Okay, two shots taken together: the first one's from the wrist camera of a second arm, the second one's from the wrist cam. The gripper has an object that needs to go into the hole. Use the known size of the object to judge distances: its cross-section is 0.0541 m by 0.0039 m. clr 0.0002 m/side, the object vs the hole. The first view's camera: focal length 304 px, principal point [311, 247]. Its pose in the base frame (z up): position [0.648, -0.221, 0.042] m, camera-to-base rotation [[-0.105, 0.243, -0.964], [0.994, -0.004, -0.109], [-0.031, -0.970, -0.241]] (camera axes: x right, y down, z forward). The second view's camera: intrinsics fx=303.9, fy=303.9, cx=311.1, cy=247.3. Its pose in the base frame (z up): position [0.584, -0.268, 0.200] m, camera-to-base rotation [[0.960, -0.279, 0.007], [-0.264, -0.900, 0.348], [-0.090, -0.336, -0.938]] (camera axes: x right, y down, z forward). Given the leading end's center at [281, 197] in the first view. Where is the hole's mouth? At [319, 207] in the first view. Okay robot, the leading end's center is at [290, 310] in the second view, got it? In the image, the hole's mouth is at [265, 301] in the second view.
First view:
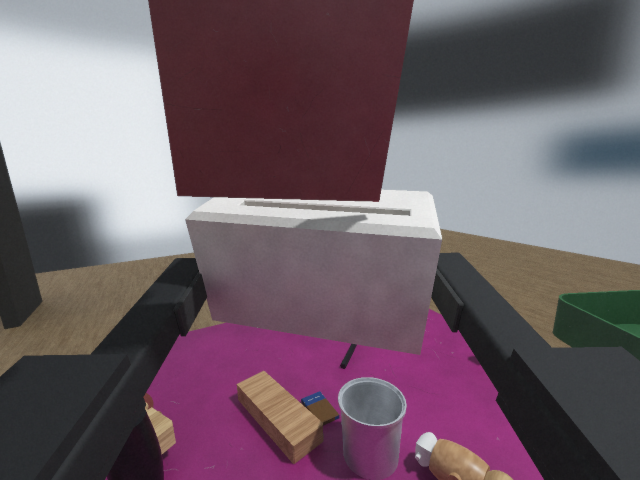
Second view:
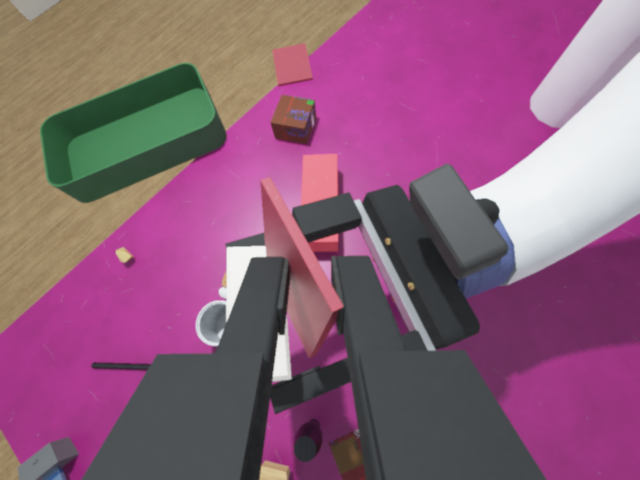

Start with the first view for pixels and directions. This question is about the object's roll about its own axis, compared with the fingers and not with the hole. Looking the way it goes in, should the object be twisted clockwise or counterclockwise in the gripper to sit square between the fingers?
It should be twisted clockwise in the gripper.

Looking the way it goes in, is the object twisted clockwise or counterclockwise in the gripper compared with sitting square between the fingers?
It's twisted counterclockwise in the gripper.

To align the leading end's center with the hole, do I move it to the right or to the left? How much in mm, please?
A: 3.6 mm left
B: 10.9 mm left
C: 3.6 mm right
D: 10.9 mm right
D

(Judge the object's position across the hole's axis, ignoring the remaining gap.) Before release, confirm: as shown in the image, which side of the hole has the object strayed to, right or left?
Left

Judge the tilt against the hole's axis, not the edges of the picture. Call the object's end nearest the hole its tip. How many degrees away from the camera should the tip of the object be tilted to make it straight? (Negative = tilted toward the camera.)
1.7°

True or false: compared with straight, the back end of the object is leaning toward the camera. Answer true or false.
false

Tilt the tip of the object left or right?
Right

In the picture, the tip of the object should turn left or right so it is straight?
right

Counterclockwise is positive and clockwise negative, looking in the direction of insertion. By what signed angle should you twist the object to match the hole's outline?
-20.3°

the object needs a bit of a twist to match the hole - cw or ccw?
cw

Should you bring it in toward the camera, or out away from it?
Out away from it
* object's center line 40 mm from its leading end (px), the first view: [284, 17]
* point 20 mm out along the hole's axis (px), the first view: [317, 140]
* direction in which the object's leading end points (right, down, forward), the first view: [-0.06, 0.89, 0.46]
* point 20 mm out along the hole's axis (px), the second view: [266, 291]
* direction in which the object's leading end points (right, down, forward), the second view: [-0.10, 0.49, 0.87]
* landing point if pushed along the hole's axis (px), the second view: [288, 313]
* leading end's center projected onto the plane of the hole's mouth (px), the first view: [284, 221]
